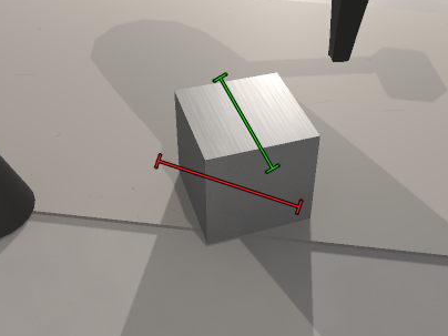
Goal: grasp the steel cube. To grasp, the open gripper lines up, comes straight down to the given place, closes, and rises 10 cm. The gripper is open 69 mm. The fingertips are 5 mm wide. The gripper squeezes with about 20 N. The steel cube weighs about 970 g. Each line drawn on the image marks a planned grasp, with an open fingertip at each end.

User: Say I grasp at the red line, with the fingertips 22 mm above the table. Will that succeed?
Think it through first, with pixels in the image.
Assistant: Open fingertips: [158, 160] and [299, 207]
Way in: clear.
The fingers overlap it by 28 mm from their tips.
They meet a corner or a slope.
That's too steep for friction to hold.
Answer: No
